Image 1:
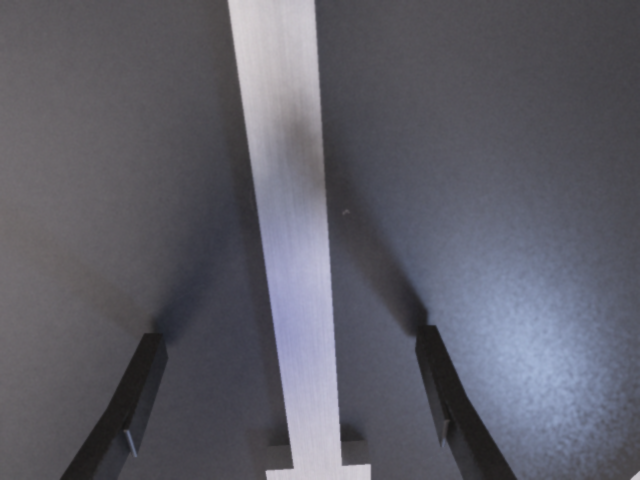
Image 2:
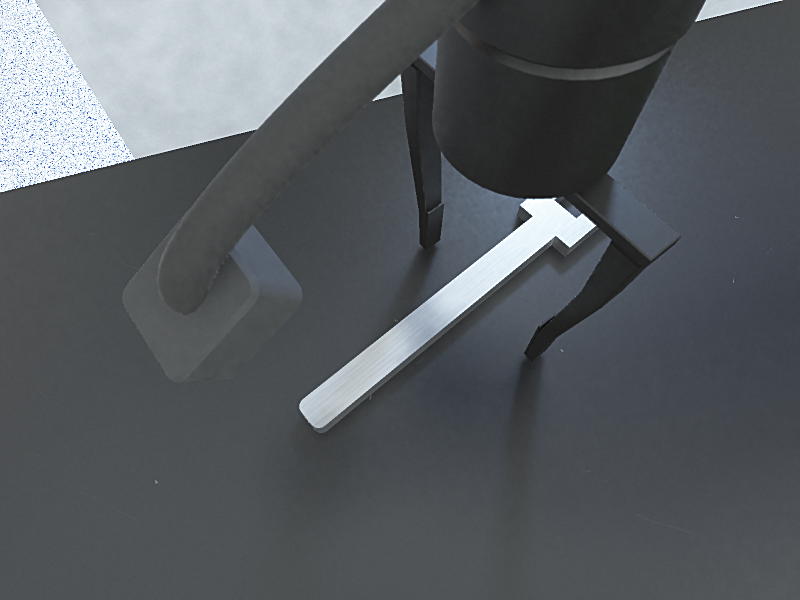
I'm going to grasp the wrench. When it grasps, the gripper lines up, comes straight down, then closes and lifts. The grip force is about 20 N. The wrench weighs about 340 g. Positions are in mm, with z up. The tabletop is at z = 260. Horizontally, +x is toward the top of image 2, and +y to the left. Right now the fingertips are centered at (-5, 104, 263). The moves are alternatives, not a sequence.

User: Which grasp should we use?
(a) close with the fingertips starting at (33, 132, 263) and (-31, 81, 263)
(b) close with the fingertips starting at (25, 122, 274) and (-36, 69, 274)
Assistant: (a)

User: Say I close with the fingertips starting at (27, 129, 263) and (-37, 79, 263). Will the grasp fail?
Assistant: No.

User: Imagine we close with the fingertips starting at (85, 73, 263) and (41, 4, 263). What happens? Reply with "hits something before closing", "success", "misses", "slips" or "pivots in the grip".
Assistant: pivots in the grip

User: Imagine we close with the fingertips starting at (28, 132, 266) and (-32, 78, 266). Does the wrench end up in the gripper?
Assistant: Yes

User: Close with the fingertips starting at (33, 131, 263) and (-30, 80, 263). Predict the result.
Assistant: It's held firmly, and lifts cleanly.

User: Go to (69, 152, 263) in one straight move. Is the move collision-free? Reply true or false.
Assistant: false
